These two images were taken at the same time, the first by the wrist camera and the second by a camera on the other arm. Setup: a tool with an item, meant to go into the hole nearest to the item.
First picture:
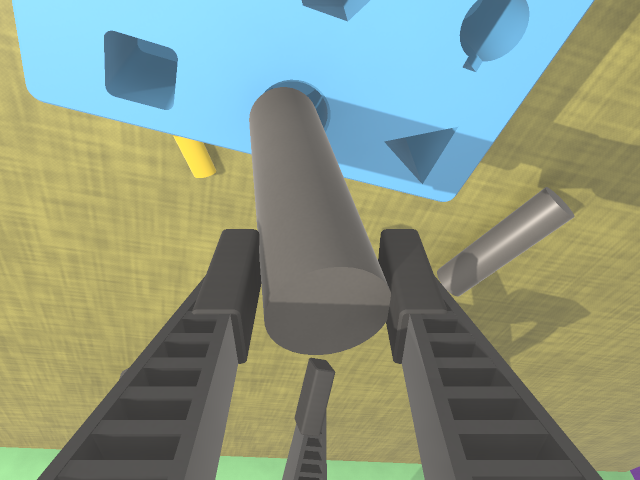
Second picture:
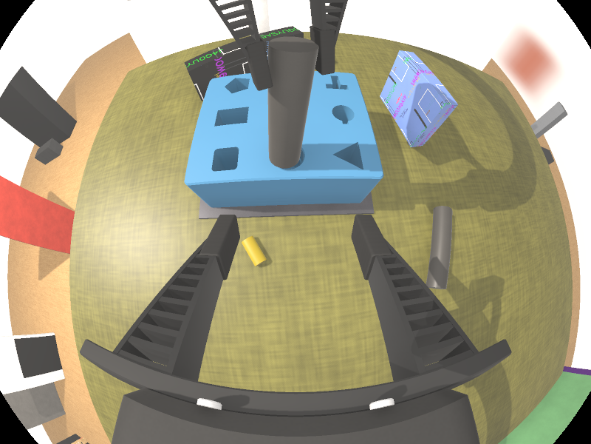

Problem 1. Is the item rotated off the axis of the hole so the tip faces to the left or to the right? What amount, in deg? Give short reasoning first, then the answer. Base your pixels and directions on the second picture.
Tip at (284, 156)
50 mm back along its center line: (287, 109)
If it were straight, that would be at (281, 116)
The difference has a component of 6.4 px to the right
At about 1.52 px/mm, that's 6.4 / 1.52 = 4.2 mm
Its back end leans asin(4.2 / 50) = 5° that way, so its tip points to the left
=> 5 degrees left
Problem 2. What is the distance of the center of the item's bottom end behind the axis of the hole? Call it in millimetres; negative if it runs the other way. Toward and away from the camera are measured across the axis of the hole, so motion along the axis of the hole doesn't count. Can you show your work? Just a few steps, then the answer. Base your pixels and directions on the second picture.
The second picture: tip at (284, 156), hole at (288, 155)
The first picture: tip at (283, 121), hole at (293, 116)
Let g be the gap along the axis, d the offset away from the second picture's camera, and s the offset to the right in the second picture
s ≈ -3.4 mm
In the second picture it looks -0.7 mm out along the axis: 0.54 g + 0.84 d + 0.01 s = -0.7
In the first picture it looks 2.1 mm out along the axis: 0.47 g - 0.86 d + 0.22 s = 2.1
Solving: g = 2.1 mm, d = -2.2 mm
=> -2.2
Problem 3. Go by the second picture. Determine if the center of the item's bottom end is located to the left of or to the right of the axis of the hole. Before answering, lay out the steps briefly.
Tip at (284, 156), hole at (288, 155)
Gap along the axis ≈ 2.1 mm
Pushed straight in, it lands at (284, 157)
Its miss has a component of 4.0 px to the left
Scale that way ≈ 1.16 px/mm
Offset = 4.0 / 1.16 = 3.4 mm
=> left
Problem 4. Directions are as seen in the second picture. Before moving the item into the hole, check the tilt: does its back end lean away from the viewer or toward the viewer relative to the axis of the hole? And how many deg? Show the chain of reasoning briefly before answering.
If it were straight, the item would be seen about 32° from end-on
It's seen about 40° from end-on
Its back end leans 40 - 32 = 8° away from the viewer, so its tip points toward the viewer
=> 8 degrees away
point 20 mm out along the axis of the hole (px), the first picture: (293, 143)
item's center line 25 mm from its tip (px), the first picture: (290, 151)
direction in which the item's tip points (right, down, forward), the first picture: [-0.16, -0.62, 0.77]
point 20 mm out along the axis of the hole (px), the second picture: (287, 141)
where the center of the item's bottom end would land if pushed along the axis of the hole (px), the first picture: (283, 118)
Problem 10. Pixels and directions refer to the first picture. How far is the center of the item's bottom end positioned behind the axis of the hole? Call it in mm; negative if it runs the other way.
1.3
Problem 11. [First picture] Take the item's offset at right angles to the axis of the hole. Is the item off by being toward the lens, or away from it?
Away from the lens, 1.3 mm.
